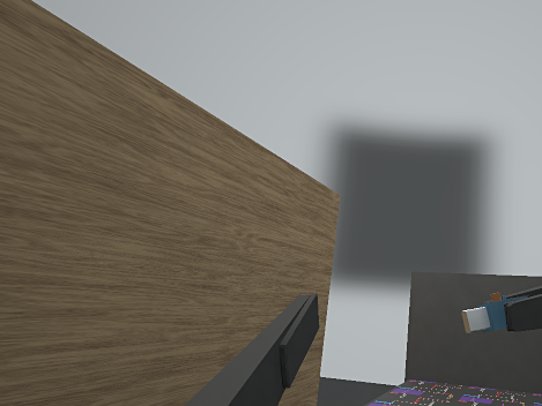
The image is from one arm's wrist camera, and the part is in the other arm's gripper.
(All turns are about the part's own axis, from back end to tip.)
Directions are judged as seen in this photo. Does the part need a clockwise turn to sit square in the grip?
Yes
